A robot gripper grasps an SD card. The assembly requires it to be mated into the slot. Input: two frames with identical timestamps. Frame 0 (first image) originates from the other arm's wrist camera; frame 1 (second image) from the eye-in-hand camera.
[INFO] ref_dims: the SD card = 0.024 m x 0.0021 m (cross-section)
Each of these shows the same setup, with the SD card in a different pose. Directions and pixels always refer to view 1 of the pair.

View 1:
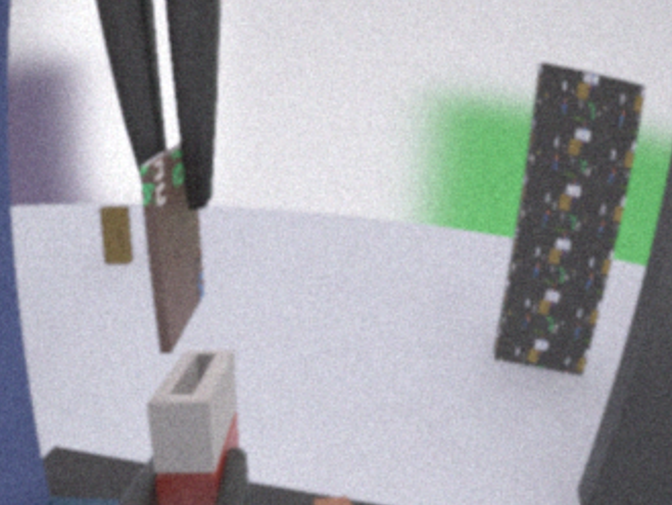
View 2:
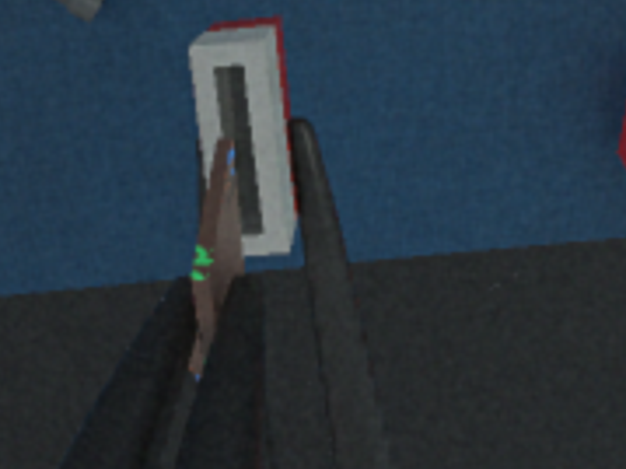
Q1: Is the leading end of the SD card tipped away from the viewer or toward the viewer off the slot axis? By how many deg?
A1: 14.0° away

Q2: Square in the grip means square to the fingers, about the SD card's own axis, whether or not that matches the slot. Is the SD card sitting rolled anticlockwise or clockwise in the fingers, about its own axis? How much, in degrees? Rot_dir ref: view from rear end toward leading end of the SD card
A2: 1.0° clockwise

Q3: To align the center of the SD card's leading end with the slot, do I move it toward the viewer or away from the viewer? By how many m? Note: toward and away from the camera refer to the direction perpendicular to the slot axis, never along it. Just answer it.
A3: 0.0054 m away

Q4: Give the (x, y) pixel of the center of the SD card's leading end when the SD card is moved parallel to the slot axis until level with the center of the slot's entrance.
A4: (188, 380)

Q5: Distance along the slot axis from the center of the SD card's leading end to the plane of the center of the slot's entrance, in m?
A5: 0.0115 m

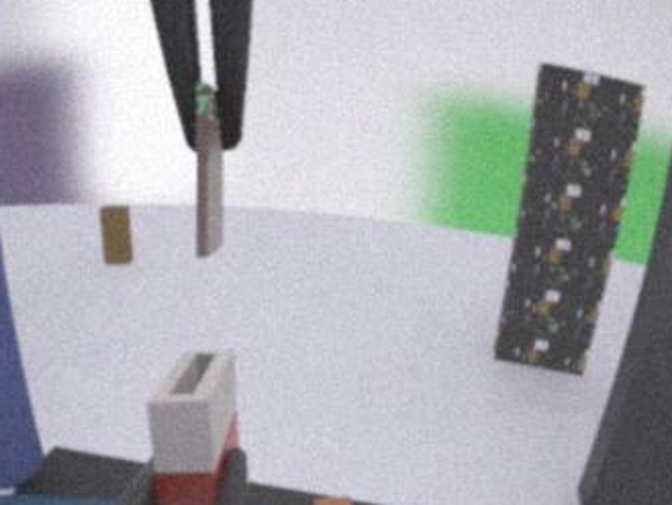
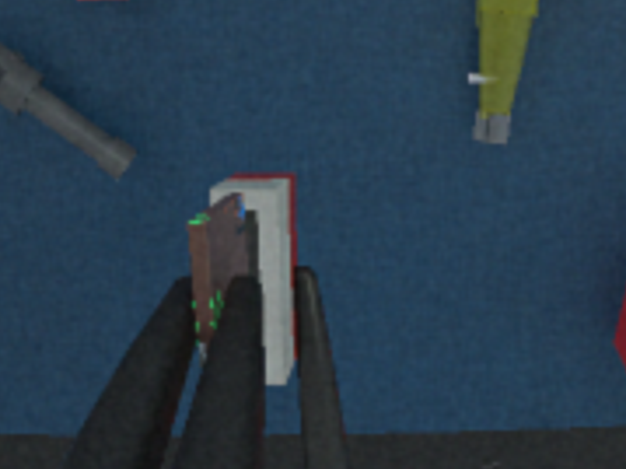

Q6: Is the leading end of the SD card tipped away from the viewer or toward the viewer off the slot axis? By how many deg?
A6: 0.8° toward

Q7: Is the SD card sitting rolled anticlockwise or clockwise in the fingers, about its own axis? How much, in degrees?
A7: 2.6° anticlockwise

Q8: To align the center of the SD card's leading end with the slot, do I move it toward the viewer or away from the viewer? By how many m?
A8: 0.0059 m toward

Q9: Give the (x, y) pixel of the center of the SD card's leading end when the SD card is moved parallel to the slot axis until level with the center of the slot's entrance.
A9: (216, 361)

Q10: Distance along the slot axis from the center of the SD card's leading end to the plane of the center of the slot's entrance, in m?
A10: 0.0230 m

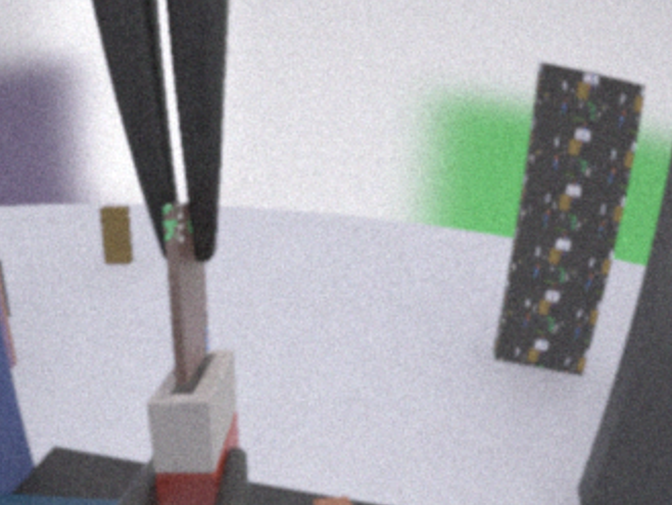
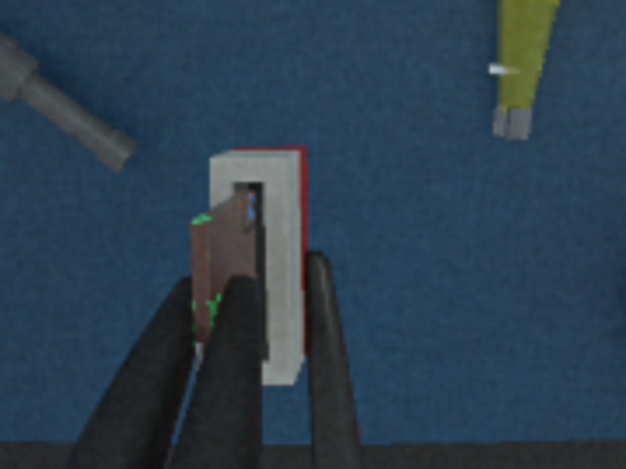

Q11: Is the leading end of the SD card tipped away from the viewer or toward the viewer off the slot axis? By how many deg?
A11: 0.0°

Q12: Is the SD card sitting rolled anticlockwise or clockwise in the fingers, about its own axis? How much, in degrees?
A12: 0.0°

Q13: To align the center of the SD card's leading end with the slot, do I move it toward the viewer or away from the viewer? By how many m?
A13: 0.0000 m

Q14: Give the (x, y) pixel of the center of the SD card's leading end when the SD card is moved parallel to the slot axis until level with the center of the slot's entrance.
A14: (194, 371)

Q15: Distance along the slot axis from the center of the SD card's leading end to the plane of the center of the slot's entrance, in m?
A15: 0.0013 m

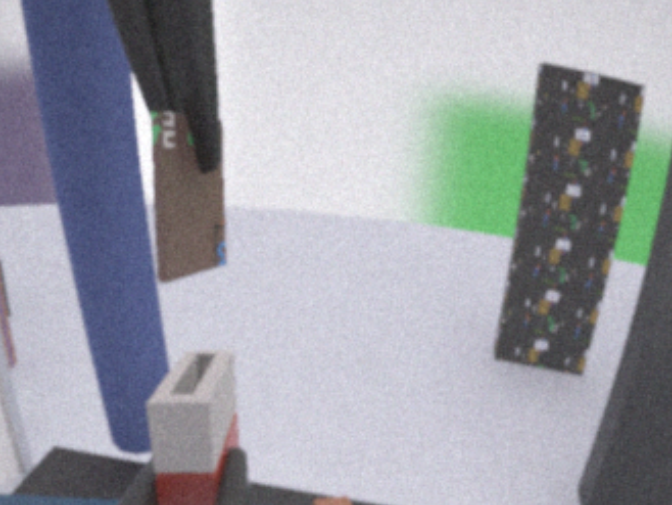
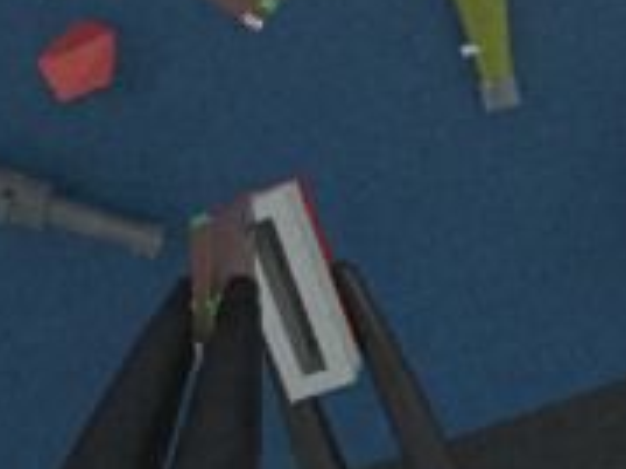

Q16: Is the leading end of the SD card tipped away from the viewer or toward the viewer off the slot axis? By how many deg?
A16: 0.0°

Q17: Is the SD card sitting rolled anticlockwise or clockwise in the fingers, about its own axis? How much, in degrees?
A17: 0.0°

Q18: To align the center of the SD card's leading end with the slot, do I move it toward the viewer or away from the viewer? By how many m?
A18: 0.0077 m toward

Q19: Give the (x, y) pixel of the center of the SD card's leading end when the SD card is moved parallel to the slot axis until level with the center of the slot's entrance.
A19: (200, 360)

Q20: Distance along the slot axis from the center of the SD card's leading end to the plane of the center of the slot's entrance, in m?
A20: 0.0186 m
